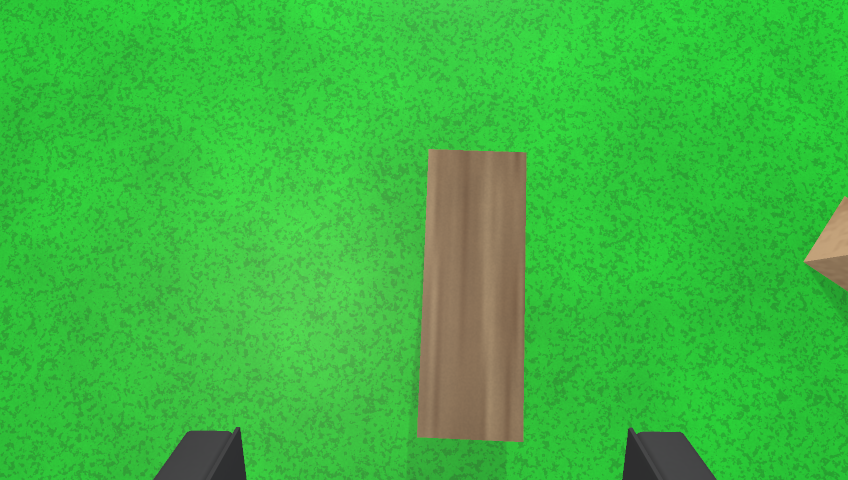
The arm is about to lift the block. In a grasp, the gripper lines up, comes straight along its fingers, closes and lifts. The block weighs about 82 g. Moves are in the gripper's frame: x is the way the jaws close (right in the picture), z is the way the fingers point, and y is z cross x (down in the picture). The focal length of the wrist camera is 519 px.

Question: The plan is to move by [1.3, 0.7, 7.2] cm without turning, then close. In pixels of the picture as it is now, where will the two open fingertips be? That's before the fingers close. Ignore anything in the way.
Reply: [367, 325] and [583, 324]

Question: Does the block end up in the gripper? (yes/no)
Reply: no
